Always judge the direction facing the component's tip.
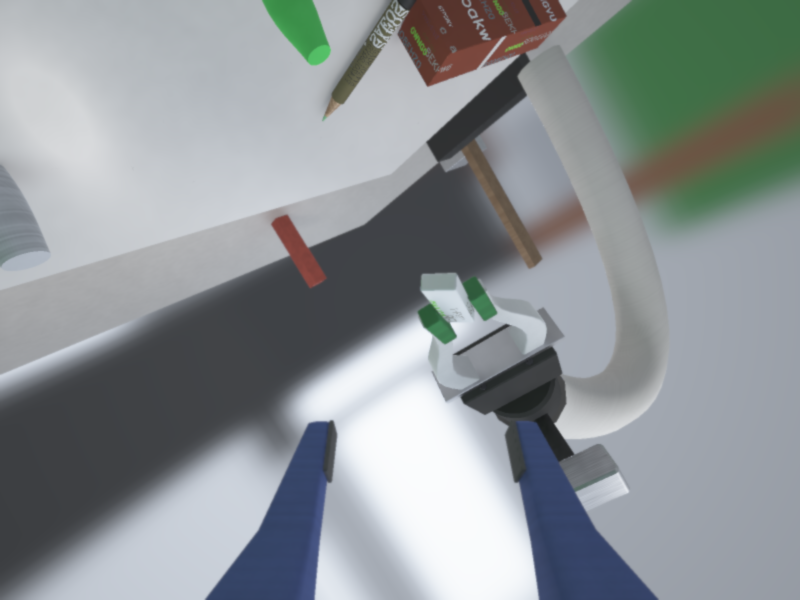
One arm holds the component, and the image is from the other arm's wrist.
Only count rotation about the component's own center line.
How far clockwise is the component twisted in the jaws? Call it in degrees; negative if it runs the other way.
+31.2
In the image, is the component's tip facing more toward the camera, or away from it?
Toward
